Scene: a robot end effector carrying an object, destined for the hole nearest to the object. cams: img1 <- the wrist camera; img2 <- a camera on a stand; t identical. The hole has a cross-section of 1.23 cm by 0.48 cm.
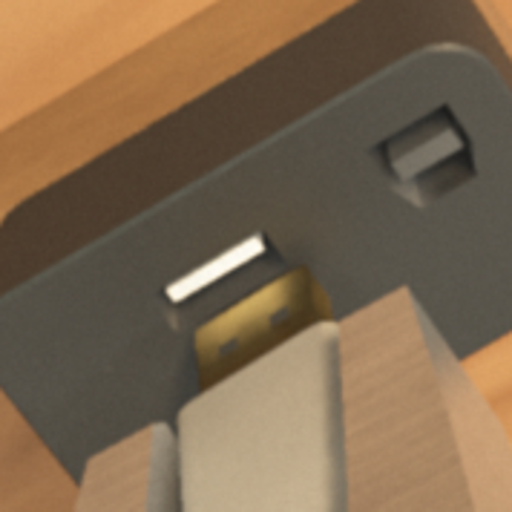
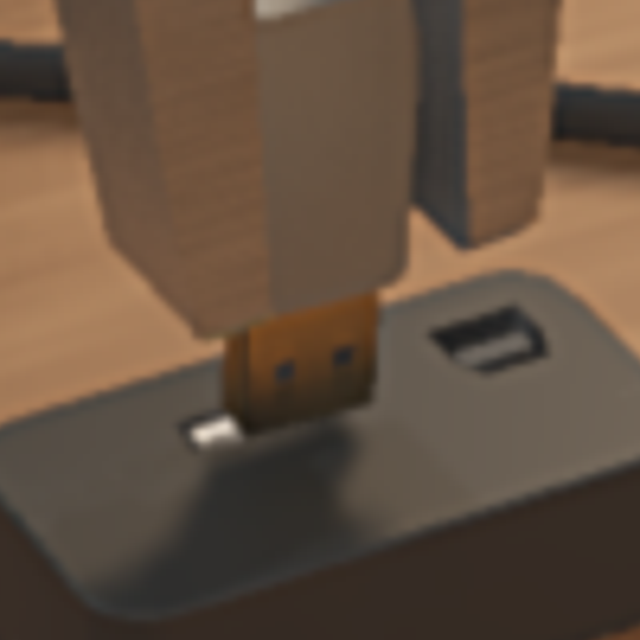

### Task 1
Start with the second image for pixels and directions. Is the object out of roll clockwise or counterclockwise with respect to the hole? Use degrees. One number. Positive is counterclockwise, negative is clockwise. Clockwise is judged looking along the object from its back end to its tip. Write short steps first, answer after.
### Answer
Across its tip, its midline runs from (231, 426) to (362, 392)
Matched to the hole, that would run from (231, 426) to (362, 392)
So it's rolled about 0°
=> 0
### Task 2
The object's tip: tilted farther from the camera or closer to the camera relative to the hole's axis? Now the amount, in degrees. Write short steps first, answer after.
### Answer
If it were straight, the object would be seen about 55° from end-on
It's seen about 57° from end-on
Its back end leans 57 - 55 = 2° farther from the camera, so its tip points closer to the camera
=> Closer, 2°
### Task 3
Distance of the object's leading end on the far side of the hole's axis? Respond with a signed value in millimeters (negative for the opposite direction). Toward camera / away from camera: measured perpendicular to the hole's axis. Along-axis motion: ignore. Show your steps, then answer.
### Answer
The second image: tip at (297, 409), hole at (253, 417)
The first image: tip at (261, 314), hole at (220, 281)
Let g be the gap along the axis, d the offset away from the second image's camera, and s the offset to the right in the second image
s ≈ 3.6 mm
In the second image it looks 0.6 mm out along the axis: 0.82 g + 0.57 d = 0.6
In the first image it looks 3.0 mm out along the axis: 0.54 g - 0.84 d - 0.05 s = 3.0
Solving: g = 2.3 mm, d = -2.3 mm
=> -2.3
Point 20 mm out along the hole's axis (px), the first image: (223, 420)
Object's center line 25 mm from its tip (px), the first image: (287, 491)
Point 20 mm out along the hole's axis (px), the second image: (250, 210)
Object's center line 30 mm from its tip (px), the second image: (312, 86)
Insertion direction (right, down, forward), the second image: [0.02, 0.78, 0.62]
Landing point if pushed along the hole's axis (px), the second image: (297, 433)
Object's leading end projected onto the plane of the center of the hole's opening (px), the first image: (261, 299)
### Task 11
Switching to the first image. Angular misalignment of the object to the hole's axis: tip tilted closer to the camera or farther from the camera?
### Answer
Farther
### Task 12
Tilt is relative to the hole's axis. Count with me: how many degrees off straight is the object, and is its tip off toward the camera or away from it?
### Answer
2 degrees, away from the camera.
